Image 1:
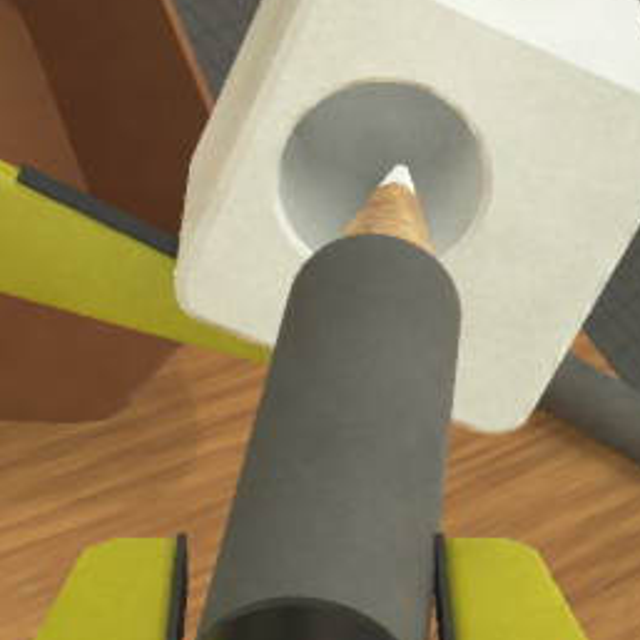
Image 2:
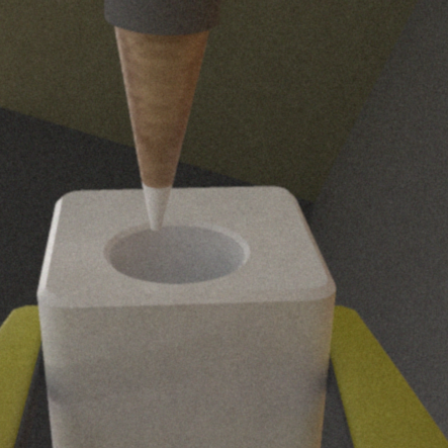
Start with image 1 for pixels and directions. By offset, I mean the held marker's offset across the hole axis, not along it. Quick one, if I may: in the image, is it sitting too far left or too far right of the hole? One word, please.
right
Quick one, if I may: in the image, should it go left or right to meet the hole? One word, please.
left
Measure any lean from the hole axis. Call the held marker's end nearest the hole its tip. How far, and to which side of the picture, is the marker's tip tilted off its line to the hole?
6° to the right
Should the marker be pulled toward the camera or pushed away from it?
pushed
